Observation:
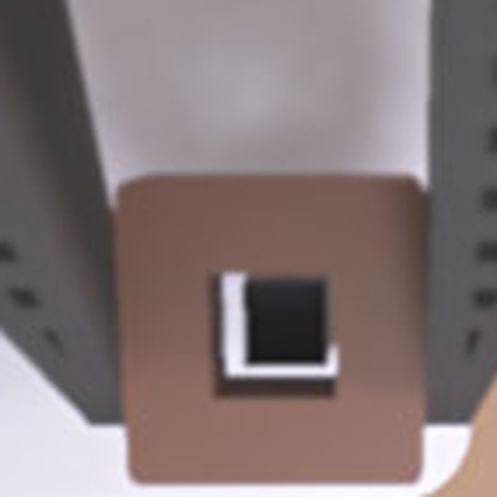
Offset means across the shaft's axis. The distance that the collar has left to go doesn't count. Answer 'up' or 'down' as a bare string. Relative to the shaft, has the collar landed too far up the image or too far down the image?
up
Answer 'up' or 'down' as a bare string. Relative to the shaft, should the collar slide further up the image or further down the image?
down
